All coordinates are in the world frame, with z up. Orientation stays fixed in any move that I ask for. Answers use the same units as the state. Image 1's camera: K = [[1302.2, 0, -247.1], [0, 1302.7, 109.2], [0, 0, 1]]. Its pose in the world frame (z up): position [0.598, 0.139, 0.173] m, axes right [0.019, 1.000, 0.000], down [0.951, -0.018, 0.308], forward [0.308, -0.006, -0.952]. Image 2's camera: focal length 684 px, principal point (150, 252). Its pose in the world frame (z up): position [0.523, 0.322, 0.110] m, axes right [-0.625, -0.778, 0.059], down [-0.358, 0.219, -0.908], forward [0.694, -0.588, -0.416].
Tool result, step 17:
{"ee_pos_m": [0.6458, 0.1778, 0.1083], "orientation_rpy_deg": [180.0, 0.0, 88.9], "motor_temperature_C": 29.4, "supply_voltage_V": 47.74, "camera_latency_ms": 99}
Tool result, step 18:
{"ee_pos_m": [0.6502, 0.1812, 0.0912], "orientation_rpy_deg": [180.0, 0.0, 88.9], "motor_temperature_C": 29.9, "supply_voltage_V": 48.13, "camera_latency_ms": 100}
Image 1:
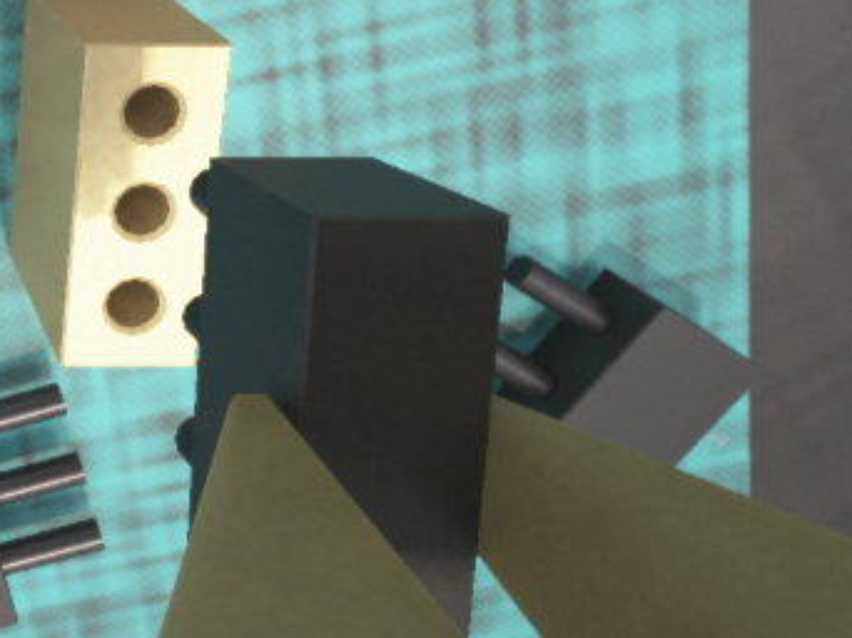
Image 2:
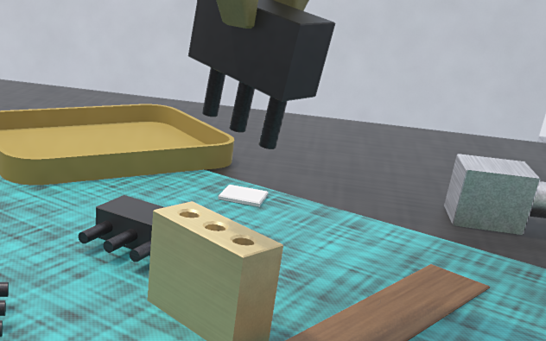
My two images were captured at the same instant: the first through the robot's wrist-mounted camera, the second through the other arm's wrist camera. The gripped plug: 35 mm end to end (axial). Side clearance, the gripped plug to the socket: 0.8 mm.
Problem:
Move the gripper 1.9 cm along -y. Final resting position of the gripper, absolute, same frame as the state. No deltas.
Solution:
[0.6502, 0.1622, 0.0912]

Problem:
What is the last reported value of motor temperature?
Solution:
29.9 C
